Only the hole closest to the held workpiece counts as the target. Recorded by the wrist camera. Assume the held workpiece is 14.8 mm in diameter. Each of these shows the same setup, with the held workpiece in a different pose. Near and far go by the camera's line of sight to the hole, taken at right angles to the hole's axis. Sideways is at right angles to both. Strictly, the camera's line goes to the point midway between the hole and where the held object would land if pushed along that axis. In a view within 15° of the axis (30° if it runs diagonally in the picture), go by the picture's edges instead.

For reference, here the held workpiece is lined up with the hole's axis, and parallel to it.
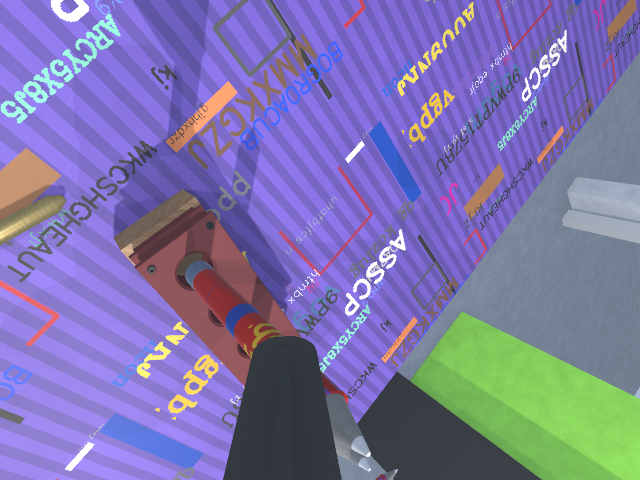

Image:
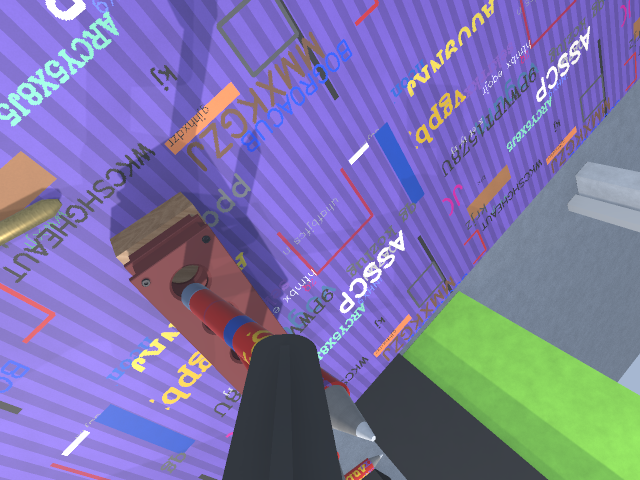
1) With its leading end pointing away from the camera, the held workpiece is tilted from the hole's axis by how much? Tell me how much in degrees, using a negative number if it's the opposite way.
10
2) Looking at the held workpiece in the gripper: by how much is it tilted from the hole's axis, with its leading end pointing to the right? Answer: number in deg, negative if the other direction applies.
-8

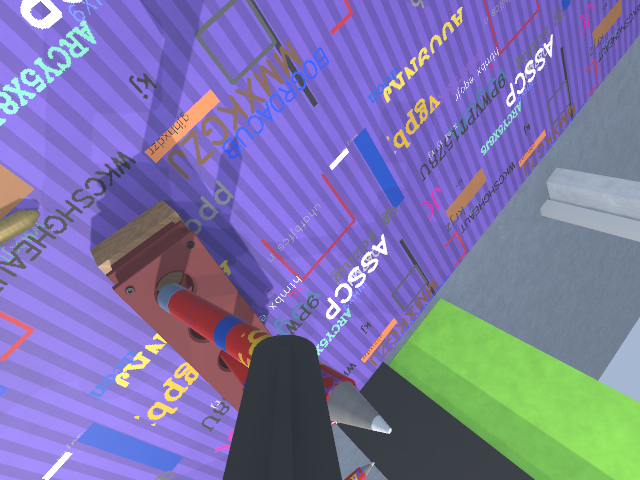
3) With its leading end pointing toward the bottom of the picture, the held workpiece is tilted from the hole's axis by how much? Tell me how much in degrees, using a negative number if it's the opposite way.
8
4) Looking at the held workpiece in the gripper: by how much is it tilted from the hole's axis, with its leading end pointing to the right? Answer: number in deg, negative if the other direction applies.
-8

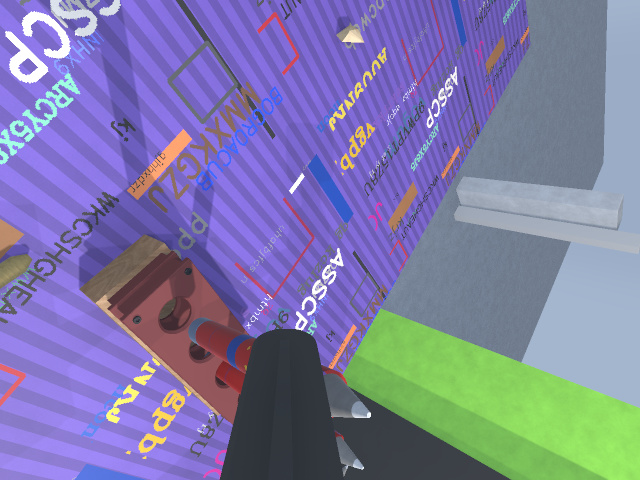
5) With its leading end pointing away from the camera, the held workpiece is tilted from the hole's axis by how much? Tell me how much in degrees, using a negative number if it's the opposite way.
20
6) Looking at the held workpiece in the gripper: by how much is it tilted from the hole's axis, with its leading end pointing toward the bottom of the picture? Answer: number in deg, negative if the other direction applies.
2

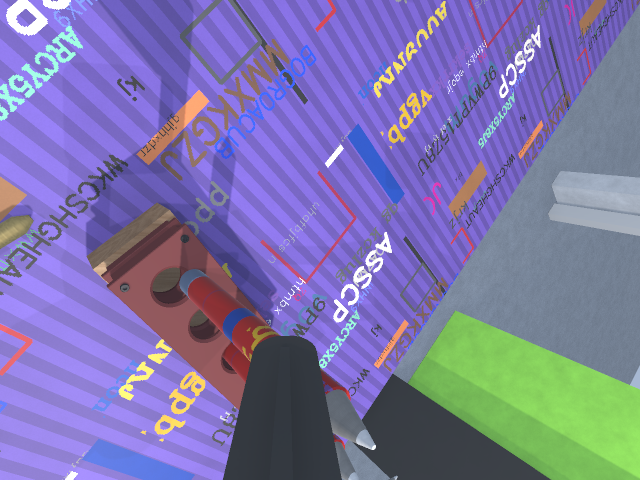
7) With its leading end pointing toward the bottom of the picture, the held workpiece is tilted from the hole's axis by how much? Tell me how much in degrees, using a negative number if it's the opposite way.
0
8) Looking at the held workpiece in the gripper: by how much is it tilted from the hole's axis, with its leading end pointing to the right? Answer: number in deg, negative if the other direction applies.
0

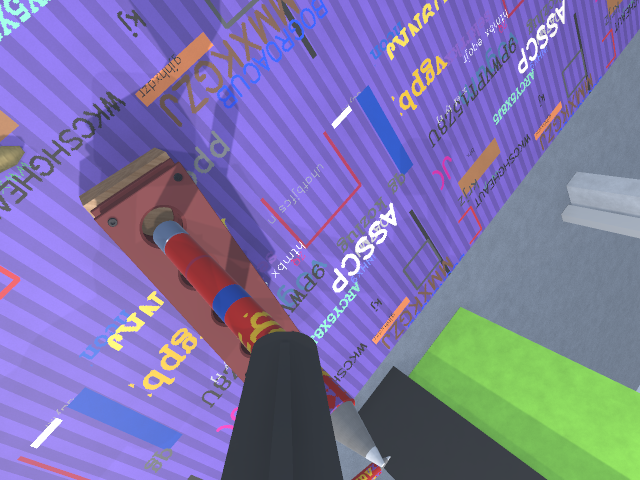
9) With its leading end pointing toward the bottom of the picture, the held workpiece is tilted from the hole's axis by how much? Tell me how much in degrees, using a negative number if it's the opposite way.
-14
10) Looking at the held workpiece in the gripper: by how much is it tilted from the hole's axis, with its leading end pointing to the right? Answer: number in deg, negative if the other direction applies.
-9

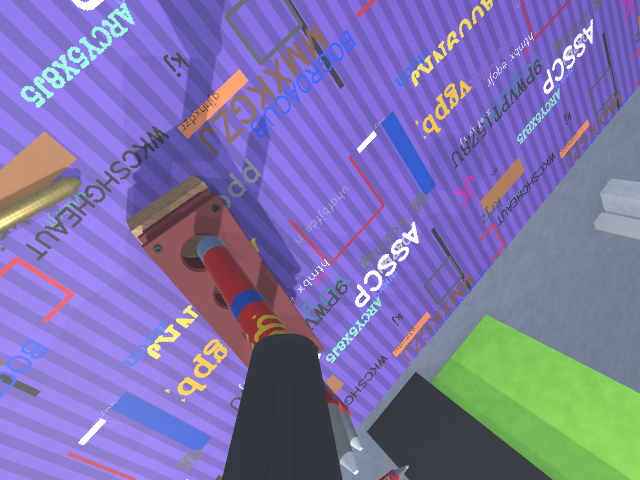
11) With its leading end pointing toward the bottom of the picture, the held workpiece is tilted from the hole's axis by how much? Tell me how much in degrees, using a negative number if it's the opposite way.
-7
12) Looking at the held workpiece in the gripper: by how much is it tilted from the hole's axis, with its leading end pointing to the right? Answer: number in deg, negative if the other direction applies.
1

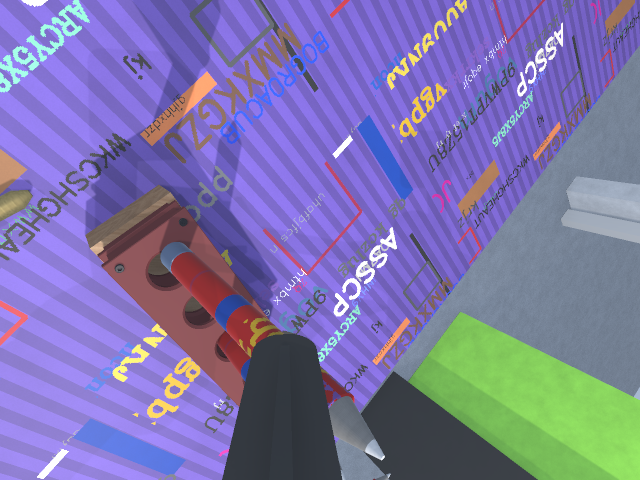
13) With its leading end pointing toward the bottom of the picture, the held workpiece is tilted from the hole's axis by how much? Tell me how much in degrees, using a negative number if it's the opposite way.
-7
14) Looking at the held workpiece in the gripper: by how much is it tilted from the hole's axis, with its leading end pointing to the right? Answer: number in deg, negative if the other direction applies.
-7
